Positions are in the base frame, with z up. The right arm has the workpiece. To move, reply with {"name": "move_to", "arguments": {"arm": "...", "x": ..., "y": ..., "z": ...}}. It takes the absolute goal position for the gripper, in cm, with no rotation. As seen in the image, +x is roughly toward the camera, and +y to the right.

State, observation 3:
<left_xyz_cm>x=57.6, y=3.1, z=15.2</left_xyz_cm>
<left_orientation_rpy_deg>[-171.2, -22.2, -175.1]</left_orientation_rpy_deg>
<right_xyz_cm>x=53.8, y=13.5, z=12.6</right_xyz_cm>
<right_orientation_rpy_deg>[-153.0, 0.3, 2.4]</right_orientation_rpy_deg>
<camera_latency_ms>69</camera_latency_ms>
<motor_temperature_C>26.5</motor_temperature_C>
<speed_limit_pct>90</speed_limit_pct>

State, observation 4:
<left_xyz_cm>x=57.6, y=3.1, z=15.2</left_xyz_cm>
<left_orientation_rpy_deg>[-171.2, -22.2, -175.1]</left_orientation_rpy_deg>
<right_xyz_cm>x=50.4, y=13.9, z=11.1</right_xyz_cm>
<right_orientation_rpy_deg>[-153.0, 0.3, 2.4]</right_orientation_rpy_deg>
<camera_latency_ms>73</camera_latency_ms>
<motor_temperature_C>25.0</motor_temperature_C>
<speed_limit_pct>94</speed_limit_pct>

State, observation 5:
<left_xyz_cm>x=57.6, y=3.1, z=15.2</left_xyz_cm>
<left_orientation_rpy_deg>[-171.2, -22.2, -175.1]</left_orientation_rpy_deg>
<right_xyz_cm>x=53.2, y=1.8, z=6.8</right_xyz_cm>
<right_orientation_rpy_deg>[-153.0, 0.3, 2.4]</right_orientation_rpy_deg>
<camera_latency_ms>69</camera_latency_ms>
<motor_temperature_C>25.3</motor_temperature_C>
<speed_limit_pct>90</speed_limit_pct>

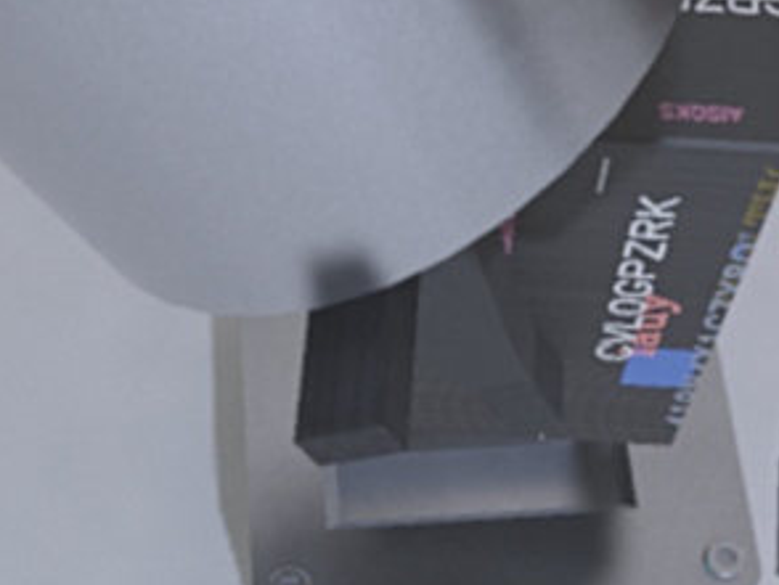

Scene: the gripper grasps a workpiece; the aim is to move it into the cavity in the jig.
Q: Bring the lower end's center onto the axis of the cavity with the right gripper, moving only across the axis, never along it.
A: {"name": "move_to", "arguments": {"arm": "right", "x": 53.3, "y": 1.3, "z": 6.8}}
